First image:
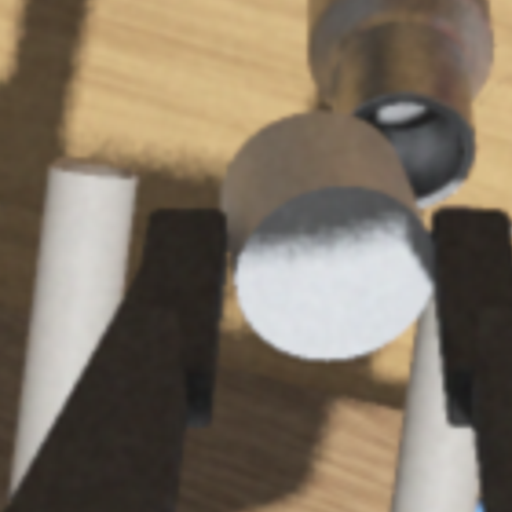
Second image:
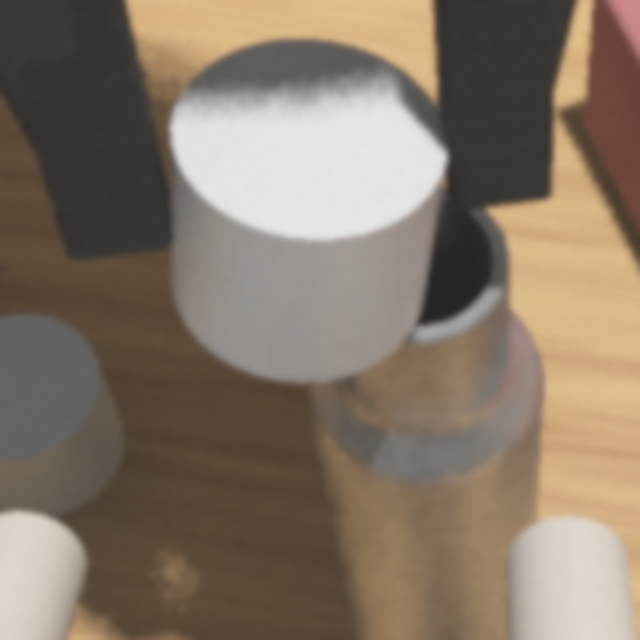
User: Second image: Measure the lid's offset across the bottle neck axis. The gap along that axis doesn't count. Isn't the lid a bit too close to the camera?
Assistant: Yes
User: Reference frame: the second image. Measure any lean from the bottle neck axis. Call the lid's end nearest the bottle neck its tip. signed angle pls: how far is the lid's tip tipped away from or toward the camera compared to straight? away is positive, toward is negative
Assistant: -7°
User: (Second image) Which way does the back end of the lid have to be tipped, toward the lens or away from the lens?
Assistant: Toward the lens
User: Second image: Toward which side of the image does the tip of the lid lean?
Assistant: Left
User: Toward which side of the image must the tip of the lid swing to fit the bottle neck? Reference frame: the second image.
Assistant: Right
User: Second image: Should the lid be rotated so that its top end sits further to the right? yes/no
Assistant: no
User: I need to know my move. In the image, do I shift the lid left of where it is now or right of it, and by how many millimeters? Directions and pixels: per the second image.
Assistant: Right of it, 10.5 mm
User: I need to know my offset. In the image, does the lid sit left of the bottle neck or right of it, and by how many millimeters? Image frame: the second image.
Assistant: Left of it, 10.5 mm
